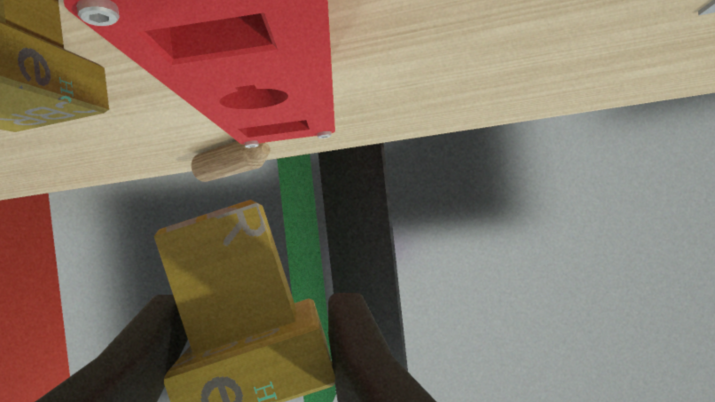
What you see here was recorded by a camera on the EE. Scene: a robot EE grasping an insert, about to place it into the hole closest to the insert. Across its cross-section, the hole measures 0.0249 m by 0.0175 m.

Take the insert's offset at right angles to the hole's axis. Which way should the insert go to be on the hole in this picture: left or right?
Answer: right
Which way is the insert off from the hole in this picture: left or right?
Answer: left
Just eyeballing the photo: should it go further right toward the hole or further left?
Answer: It should go further right.
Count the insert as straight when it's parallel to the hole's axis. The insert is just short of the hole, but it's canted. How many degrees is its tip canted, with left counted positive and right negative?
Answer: +11.6°
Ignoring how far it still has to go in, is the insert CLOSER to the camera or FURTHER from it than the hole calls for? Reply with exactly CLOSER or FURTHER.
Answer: FURTHER
